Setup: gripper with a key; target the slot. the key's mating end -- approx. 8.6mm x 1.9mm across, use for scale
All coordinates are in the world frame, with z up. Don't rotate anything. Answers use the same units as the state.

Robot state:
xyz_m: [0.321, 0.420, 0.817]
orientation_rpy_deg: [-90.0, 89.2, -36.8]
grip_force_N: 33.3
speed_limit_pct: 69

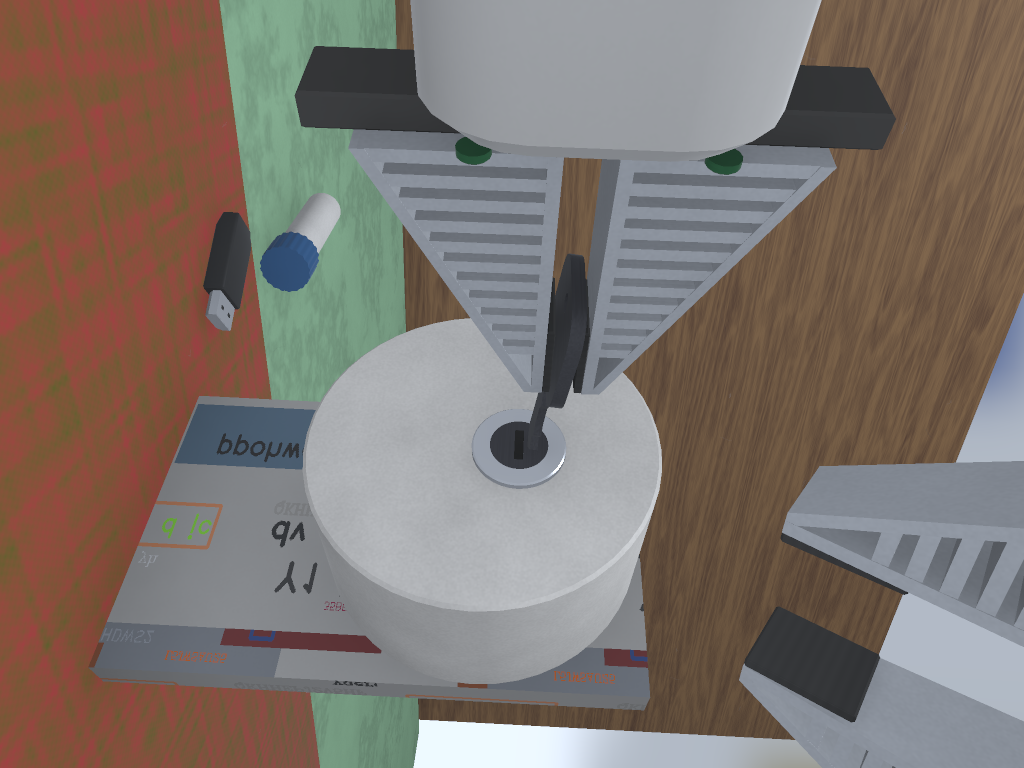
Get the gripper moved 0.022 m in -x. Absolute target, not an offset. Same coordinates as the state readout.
[0.299, 0.420, 0.817]
